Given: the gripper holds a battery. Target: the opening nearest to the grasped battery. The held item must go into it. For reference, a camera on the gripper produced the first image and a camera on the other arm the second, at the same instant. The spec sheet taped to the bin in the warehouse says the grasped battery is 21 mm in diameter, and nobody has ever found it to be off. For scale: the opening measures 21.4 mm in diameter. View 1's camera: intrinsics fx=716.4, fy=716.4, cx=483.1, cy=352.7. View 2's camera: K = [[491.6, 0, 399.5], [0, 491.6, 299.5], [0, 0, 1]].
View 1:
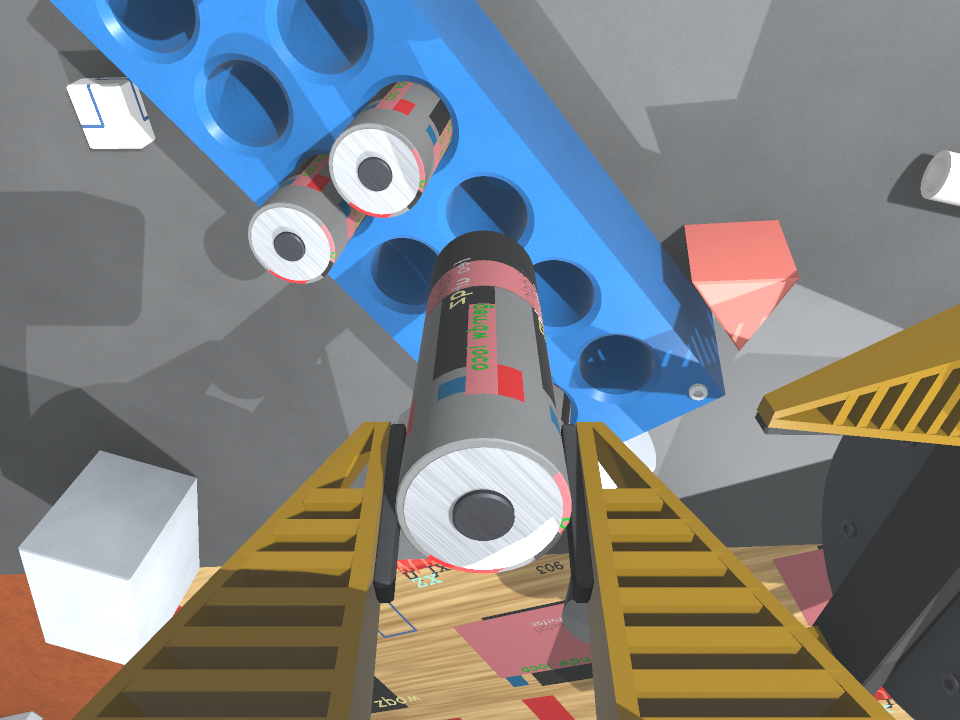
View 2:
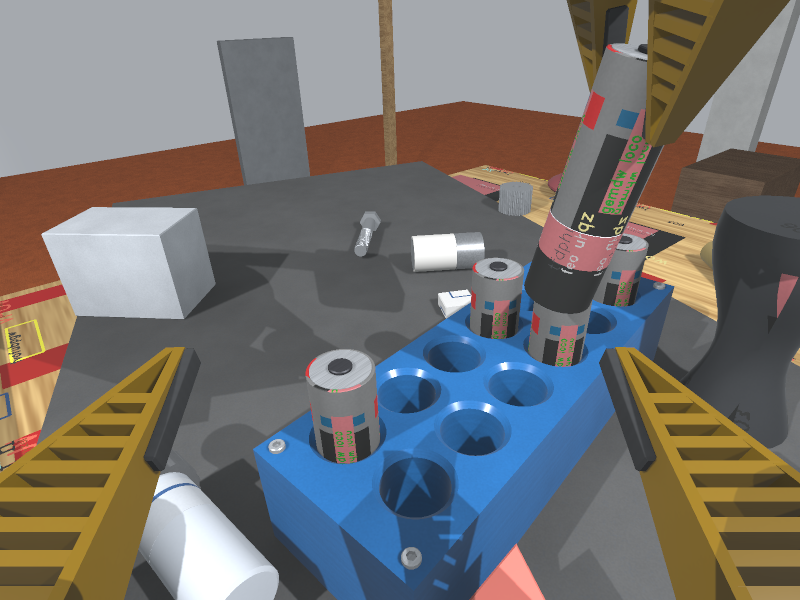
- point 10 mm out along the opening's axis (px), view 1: [478, 236]
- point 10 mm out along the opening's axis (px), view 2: [520, 361]
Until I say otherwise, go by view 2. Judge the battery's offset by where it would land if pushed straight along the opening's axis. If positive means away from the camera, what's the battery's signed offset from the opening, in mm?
-2.9 mm
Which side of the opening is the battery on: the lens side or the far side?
the lens side
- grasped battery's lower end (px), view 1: [483, 278]
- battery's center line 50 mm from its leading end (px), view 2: [619, 139]
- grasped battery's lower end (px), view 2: [556, 293]
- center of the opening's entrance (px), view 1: [485, 218]
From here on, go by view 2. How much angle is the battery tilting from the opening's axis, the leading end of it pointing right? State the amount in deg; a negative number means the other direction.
-10.8
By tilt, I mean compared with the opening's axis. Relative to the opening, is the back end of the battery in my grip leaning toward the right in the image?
Yes
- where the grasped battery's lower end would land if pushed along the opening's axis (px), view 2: [541, 392]
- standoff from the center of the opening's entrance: 40.6 mm
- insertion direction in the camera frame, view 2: [0.03, 0.87, 0.50]
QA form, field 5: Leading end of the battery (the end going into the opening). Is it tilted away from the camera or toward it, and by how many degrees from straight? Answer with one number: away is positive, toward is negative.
5.2°
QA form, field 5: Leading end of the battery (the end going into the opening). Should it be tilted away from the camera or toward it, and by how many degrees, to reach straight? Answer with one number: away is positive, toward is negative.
-5.2°
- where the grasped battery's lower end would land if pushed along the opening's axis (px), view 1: [509, 196]
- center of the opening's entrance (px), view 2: [518, 382]
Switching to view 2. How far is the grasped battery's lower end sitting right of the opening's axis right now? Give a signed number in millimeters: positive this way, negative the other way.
8.7
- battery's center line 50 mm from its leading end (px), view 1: [483, 417]
